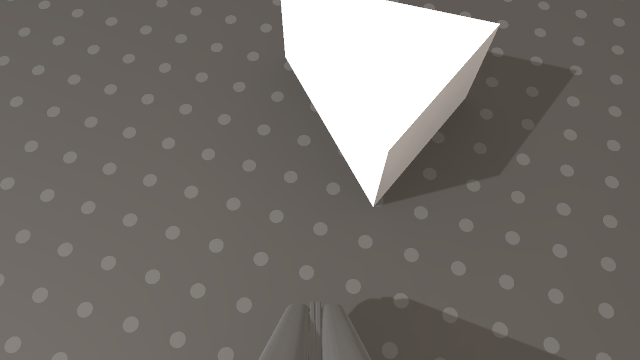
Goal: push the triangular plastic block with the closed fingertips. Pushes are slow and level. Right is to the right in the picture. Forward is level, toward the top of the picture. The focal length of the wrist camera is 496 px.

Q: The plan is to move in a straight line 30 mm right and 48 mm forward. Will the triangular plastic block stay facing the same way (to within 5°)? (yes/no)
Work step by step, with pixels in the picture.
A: The push goes from (315, 323) to (441, 114).
In the picture, it goes mostly up.
The center of mass is at (379, 84). Projected to the push's height, it's at (377, 94).
The push's line passes right of the center of mass.
Pushing up, right of the center of mass, turns it counterclockwise.
Answer: no

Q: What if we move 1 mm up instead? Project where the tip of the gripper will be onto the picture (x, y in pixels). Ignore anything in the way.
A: (315, 323)
